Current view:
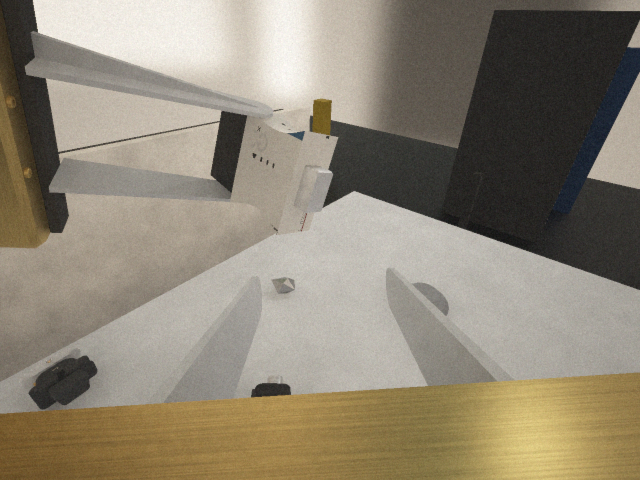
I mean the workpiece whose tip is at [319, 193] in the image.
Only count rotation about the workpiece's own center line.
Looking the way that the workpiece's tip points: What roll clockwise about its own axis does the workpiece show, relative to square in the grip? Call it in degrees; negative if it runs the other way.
-9

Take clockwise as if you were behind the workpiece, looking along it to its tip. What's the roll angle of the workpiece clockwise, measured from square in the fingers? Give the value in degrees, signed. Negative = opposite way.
-9
